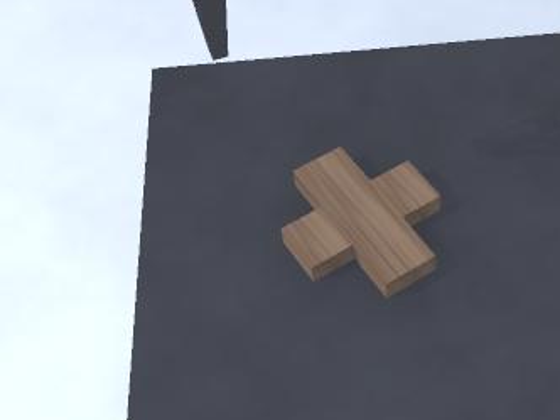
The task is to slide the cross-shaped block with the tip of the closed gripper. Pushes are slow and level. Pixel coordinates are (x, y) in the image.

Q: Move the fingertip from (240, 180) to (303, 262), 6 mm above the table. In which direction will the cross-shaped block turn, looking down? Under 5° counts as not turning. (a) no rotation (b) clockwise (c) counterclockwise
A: c
